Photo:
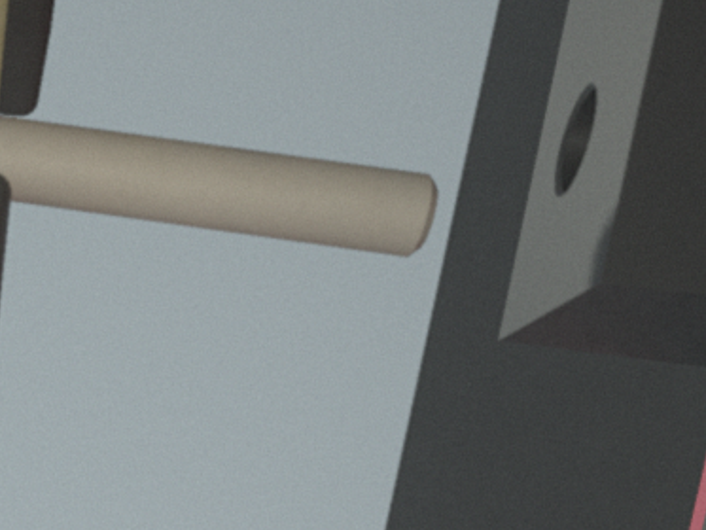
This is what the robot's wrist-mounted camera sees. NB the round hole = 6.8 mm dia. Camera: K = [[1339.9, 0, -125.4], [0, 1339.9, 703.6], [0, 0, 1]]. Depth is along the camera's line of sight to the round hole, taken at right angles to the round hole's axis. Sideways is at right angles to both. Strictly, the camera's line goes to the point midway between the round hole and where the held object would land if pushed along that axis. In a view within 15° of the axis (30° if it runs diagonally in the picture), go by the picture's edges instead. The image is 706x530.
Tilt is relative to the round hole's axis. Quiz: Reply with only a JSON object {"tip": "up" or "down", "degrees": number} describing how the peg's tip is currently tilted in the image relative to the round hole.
{"tip": "down", "degrees": 2}
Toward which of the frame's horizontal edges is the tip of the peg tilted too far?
Toward the bottom edge
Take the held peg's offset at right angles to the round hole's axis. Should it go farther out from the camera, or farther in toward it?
Farther out from the camera, 5.4 mm.
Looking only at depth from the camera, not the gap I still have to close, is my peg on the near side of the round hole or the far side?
It's on the near side.
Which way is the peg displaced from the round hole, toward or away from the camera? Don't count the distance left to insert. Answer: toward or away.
toward
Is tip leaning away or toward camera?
away
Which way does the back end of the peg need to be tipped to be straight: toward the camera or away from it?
The back end needs to be tipped away from the camera.
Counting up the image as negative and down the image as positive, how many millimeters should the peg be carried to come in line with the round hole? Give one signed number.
-5.9 mm
